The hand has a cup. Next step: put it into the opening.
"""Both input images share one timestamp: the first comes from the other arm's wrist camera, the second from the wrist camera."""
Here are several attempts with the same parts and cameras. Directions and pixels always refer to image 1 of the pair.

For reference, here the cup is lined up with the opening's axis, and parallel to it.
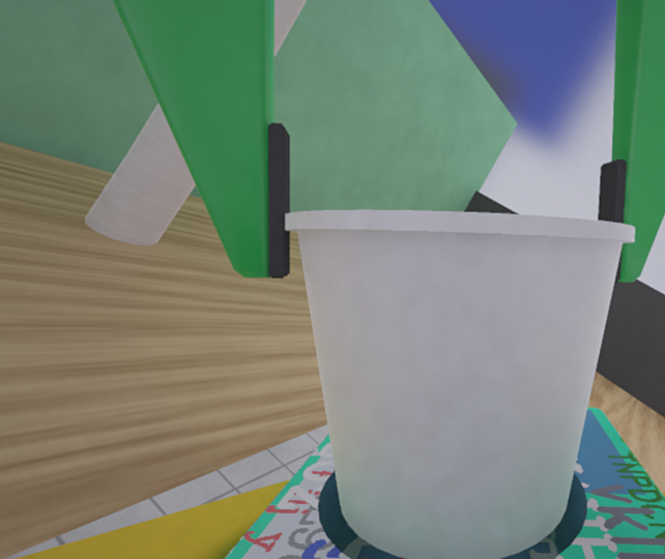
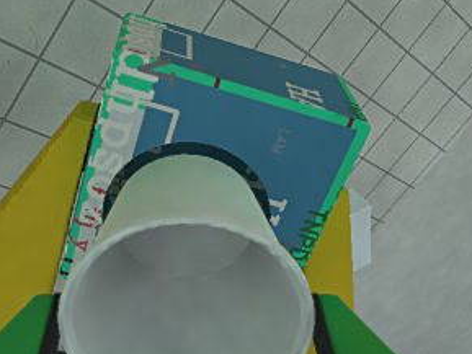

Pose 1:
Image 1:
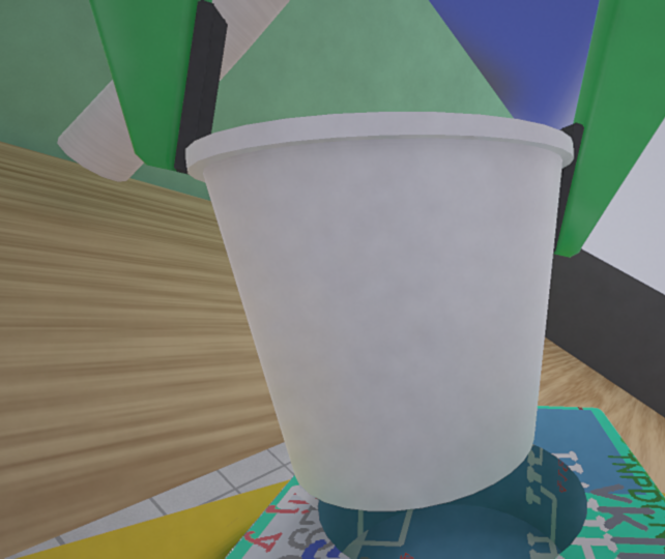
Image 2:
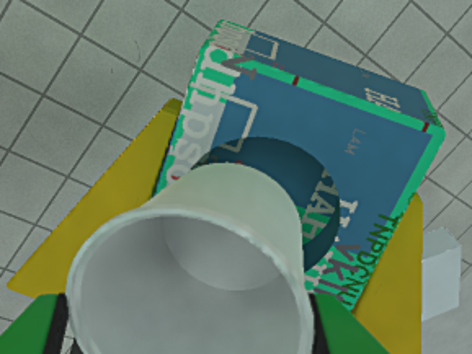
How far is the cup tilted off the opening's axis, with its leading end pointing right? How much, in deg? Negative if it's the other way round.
6
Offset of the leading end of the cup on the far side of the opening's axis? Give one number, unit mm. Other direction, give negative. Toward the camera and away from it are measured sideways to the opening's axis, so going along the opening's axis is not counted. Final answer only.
-1.9
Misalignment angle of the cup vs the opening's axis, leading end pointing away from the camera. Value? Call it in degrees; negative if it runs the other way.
2
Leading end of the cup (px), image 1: (418, 436)
